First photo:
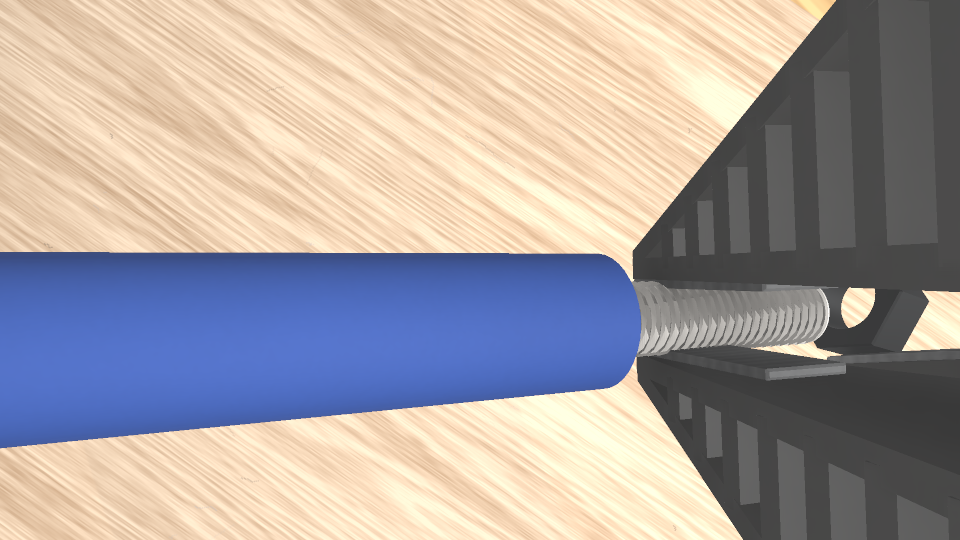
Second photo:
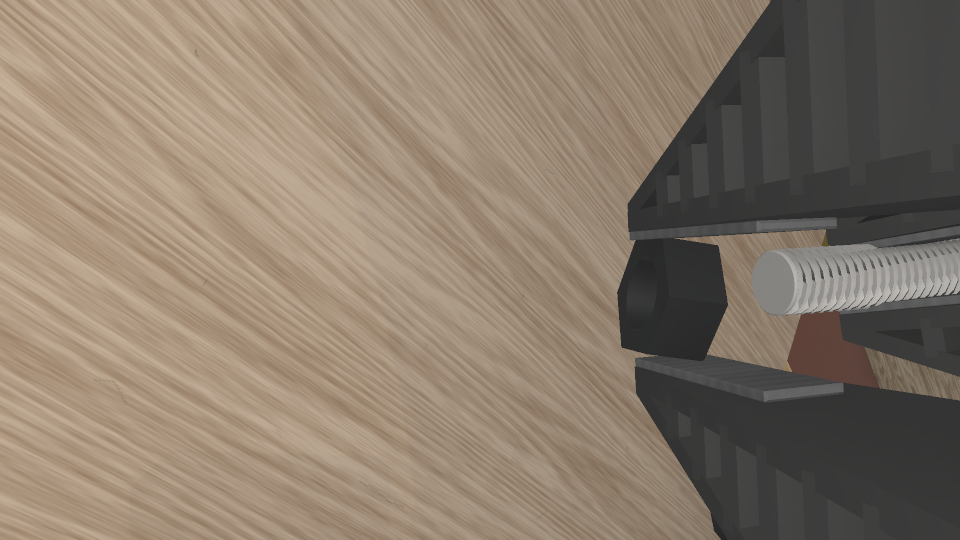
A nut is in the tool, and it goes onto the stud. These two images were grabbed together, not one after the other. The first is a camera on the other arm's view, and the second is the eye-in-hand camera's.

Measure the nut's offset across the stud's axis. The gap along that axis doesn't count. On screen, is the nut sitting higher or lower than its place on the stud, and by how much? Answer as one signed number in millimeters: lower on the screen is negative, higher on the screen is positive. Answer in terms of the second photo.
-1.9 mm
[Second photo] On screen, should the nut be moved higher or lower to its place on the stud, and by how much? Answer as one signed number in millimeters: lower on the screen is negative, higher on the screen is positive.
+1.9 mm
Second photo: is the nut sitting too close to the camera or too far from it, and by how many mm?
too far from the camera, 1.9 mm
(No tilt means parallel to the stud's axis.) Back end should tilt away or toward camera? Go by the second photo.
toward
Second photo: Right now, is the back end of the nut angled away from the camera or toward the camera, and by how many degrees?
Away from the camera, 7.3 degrees
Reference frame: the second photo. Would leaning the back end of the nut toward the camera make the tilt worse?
No
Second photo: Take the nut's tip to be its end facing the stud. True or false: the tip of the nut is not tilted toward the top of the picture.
True
